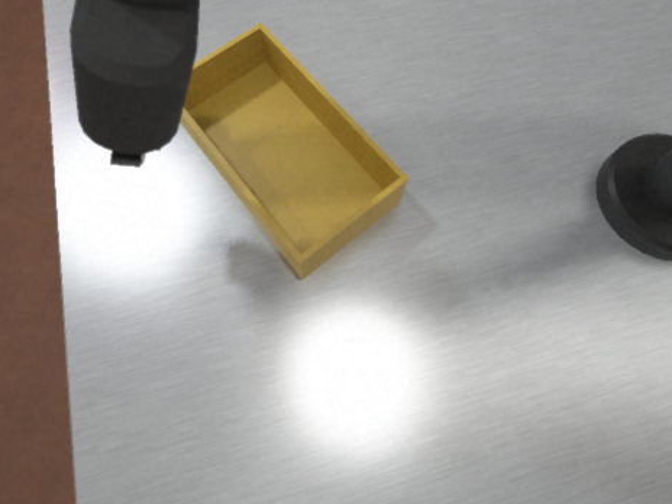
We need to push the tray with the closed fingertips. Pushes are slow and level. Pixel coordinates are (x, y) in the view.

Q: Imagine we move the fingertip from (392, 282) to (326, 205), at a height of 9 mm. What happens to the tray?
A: It slides along with almost no turn.
